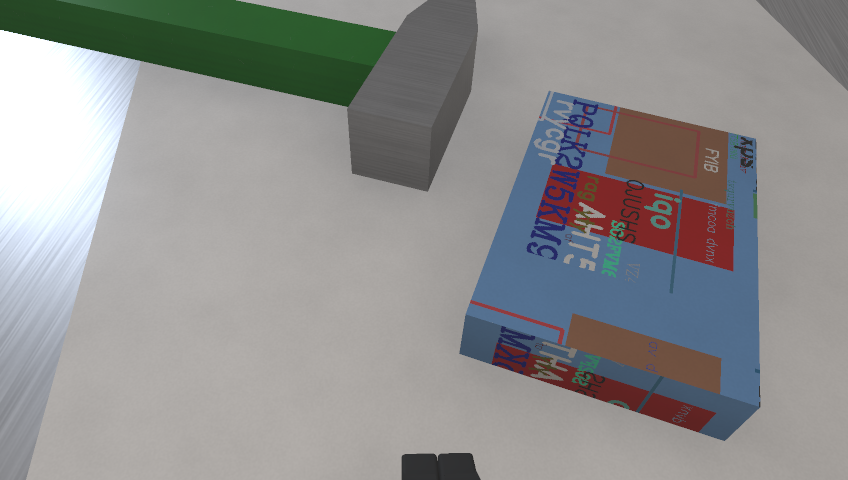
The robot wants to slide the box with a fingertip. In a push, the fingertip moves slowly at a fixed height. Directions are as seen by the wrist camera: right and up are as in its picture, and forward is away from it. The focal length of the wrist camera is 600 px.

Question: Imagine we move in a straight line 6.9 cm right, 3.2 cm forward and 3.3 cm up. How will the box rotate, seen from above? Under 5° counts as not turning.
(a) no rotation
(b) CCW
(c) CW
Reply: b
